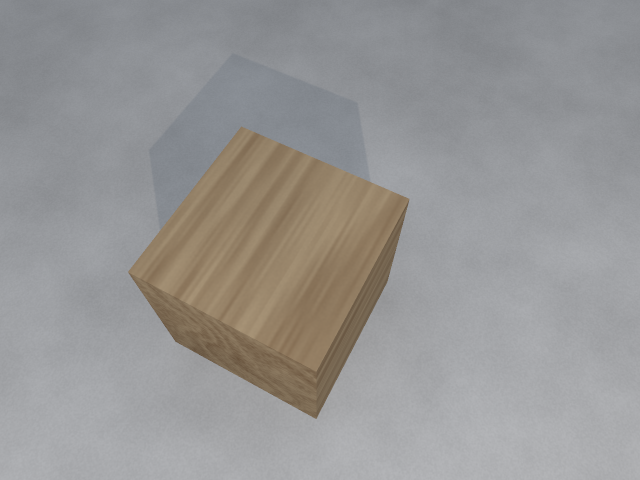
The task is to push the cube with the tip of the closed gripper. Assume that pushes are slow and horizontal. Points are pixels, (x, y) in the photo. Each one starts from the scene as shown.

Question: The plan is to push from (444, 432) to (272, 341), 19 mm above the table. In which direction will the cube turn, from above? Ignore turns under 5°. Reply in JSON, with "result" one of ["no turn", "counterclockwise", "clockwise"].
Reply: {"result": "clockwise"}

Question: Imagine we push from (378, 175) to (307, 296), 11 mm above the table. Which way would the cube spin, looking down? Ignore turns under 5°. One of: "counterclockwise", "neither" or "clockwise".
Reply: clockwise

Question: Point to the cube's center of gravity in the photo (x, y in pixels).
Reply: (280, 277)
